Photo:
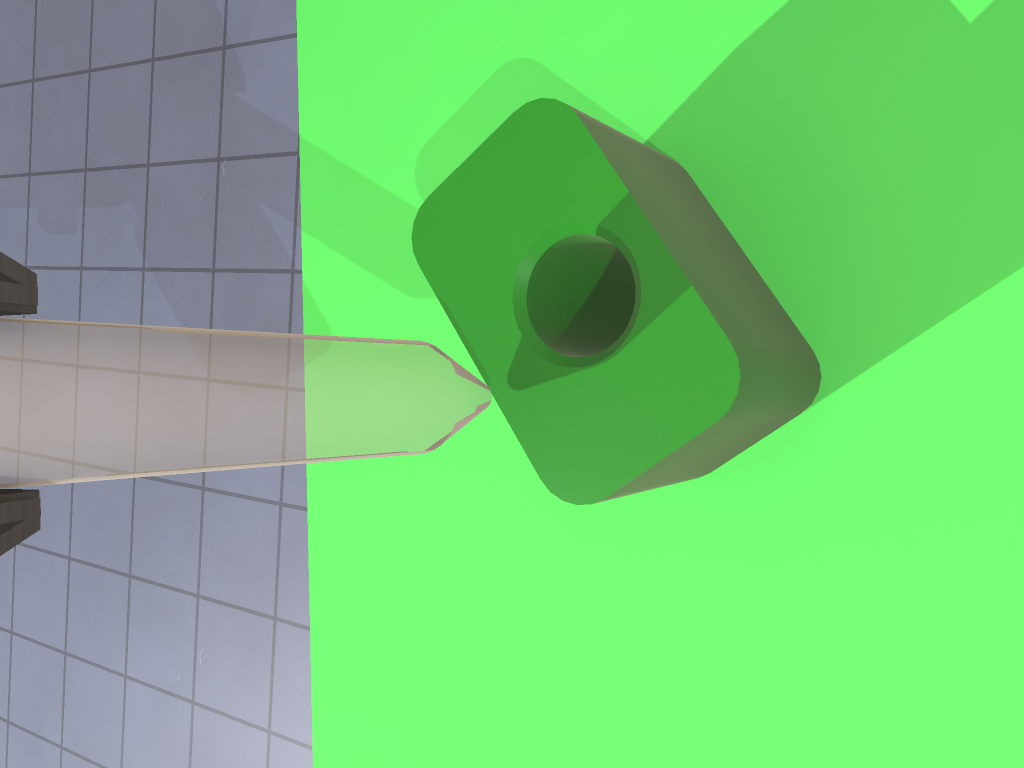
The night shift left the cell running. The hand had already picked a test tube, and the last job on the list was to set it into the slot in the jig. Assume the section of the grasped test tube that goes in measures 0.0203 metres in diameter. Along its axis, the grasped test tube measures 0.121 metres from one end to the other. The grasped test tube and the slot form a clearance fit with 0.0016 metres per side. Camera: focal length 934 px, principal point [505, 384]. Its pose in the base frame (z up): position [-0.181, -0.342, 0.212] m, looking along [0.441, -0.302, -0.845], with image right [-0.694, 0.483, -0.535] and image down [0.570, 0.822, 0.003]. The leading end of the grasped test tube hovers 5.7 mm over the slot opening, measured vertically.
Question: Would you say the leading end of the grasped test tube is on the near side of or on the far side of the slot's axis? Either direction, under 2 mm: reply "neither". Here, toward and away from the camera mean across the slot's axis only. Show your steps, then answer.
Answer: Leading end at [481, 396], slot at [574, 295]
Gap along the axis ≈ 5.7 mm
Pushed straight in, it lands at [497, 396]
Its miss has a component of 70.4 px to the far side
Scale that way ≈ 4.43 px/mm
Offset = 70.4 / 4.43 = 15.9 mm
=> far side
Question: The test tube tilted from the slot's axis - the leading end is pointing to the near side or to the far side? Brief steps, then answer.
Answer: If it were straight, the test tube would be seen about 34° from end-on
It's seen about 39° from end-on
Its tail end leans 39 - 34 = 5° to the far side, so its leading end points to the near side
=> near side
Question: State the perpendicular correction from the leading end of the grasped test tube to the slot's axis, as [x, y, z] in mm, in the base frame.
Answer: [-25.2, -6.0, 0.0]
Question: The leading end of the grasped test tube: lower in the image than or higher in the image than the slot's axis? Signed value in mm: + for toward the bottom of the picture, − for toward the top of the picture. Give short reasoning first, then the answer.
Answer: Leading end at [481, 396], slot at [574, 295]
Gap along the axis ≈ 5.7 mm
Pushed straight in, it lands at [497, 396]
Its miss has a component of 105.4 px toward the bottom of the picture
Scale that way ≈ 5.15 px/mm
Offset = 105.4 / 5.15 = 20.5 mm
=> 20.5
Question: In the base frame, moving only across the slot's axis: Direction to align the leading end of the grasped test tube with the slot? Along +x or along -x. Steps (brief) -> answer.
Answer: Move toward the bottom of the picture ≈ -20.5 mm, along [0.63, 0.78, 0.00]
Move to the far side ≈ -15.9 mm, along [0.78, -0.63, 0.00]
x: -20.5 × 0.63 + -15.9 × 0.78 = -25.3 mm
=> -x
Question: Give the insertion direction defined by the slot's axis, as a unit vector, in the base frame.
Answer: [0.00, 0.00, -1.00]
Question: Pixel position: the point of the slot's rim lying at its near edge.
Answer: [630, 296]
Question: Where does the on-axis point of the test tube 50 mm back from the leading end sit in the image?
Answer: [272, 399]
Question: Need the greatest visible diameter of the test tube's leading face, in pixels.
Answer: 26 px
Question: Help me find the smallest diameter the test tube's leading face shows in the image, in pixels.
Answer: 20 px
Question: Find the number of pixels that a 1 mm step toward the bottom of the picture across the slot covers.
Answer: 5.3
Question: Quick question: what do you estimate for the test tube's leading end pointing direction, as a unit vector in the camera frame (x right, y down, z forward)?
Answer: [0.62, 0.00, 0.79]
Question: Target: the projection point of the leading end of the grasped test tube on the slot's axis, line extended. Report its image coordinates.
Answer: [559, 292]
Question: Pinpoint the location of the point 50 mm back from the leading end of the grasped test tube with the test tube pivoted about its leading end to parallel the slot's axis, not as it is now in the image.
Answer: [295, 401]
